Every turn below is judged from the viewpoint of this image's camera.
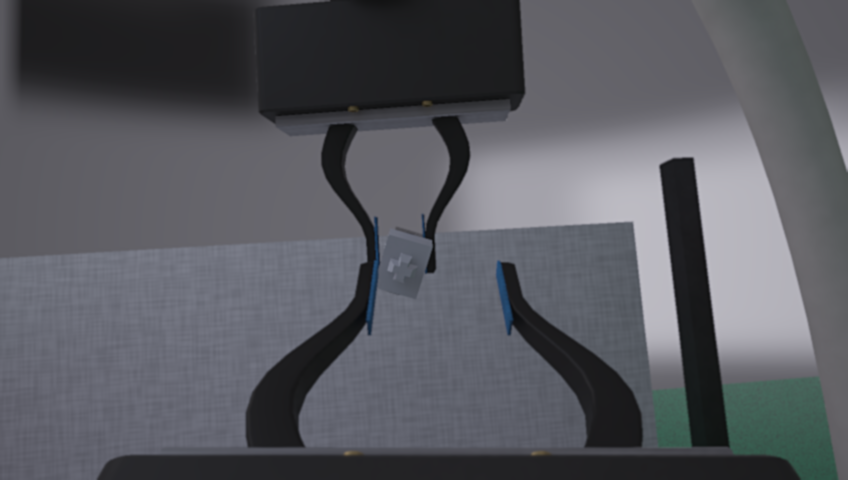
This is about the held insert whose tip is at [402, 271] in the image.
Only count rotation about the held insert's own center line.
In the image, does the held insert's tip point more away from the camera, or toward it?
Toward
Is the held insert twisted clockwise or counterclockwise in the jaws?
Clockwise
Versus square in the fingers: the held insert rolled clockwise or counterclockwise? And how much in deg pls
21 degrees clockwise
